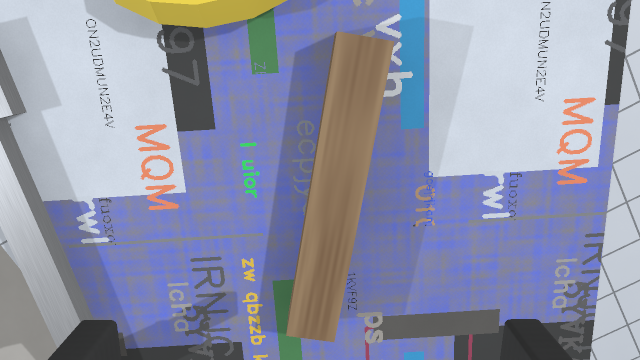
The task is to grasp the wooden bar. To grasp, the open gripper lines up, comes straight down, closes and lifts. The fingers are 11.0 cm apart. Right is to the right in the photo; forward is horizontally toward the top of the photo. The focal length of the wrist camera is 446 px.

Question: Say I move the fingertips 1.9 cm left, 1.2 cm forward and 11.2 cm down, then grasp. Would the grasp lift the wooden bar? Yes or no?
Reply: Yes

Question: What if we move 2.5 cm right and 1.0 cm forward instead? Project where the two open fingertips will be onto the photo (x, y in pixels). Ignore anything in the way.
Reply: [204, 309] and [591, 309]

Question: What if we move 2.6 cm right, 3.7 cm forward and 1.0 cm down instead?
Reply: [211, 208] and [591, 209]
